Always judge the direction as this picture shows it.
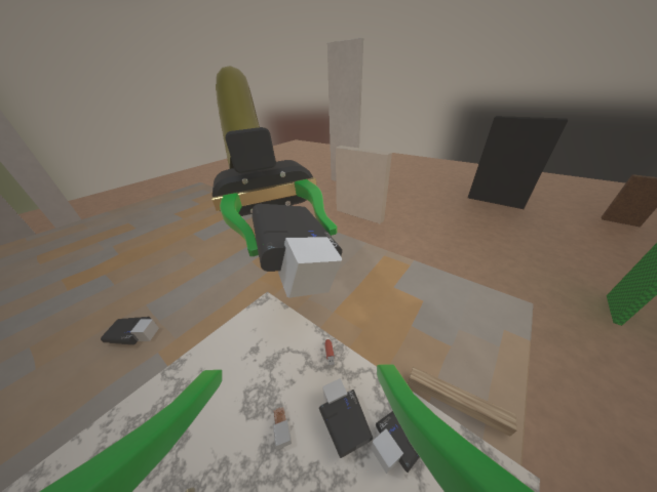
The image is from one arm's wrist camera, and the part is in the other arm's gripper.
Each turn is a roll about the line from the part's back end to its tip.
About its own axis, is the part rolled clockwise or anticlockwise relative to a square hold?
clockwise
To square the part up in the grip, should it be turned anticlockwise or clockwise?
anticlockwise
